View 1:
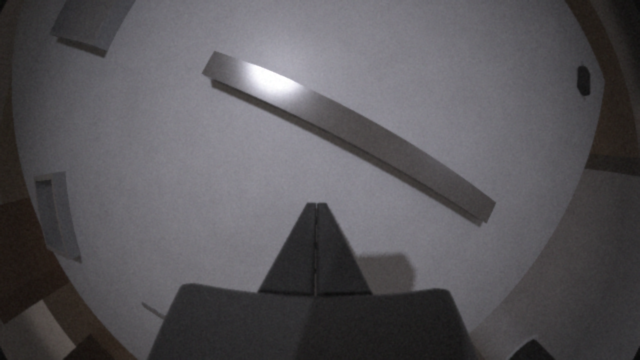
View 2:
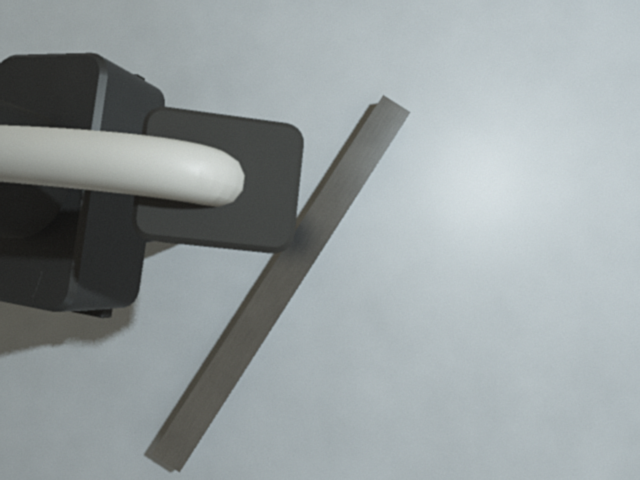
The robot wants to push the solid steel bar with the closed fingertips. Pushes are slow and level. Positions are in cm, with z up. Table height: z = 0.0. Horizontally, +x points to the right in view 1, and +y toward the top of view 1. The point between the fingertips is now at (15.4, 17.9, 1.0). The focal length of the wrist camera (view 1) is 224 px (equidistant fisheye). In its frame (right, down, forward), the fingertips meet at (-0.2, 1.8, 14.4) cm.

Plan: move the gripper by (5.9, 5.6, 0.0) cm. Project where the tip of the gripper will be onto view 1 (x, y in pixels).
(406, 122)

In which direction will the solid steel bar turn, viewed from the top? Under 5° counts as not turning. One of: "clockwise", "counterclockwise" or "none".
counterclockwise

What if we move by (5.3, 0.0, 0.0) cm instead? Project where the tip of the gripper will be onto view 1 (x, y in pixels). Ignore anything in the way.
(395, 206)

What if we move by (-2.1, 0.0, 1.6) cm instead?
(281, 214)
